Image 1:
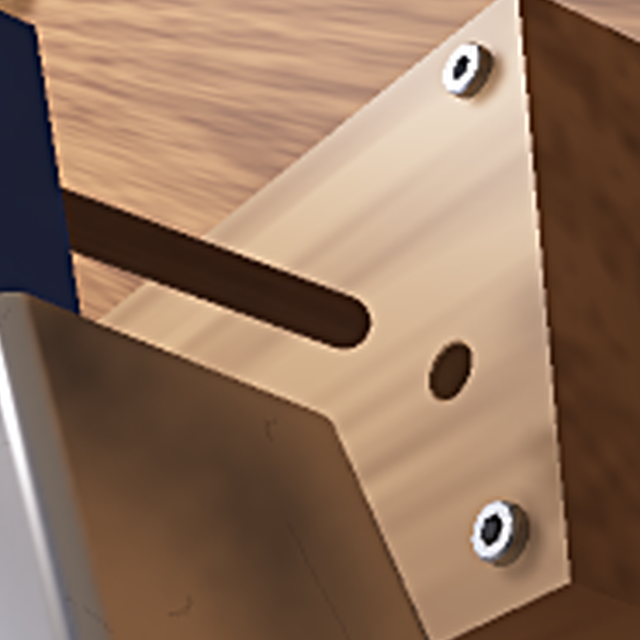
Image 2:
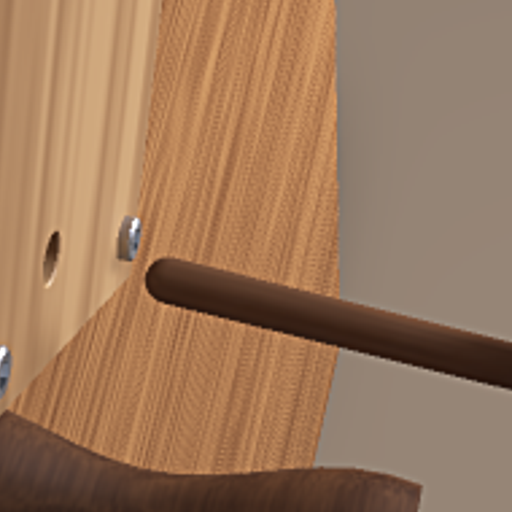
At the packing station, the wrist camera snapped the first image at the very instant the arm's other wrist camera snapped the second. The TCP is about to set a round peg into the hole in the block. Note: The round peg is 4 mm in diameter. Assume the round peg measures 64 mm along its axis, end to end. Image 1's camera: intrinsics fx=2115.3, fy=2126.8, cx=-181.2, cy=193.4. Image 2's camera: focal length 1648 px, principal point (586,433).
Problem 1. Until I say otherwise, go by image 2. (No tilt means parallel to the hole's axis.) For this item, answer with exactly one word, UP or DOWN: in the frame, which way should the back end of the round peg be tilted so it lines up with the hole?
UP
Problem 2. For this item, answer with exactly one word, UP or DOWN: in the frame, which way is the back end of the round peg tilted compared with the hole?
DOWN
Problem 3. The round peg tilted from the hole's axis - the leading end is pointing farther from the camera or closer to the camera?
farther
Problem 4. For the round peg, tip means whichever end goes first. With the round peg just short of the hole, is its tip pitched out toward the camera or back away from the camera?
Back away from the camera
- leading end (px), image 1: (364,330)
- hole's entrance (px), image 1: (450,370)
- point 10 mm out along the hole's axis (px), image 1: (341,326)
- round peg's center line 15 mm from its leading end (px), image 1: (198,268)
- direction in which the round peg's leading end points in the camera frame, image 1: [0.88, 0.31, 0.35]
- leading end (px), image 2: (146,274)
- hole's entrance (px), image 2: (51,259)
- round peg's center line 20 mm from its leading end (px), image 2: (375,332)
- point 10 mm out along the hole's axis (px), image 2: (170,282)
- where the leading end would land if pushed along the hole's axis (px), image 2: (53,256)
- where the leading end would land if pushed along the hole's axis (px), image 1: (449,364)
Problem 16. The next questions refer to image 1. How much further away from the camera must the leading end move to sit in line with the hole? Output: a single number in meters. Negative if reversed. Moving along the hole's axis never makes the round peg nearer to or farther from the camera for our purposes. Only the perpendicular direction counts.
-0.0004
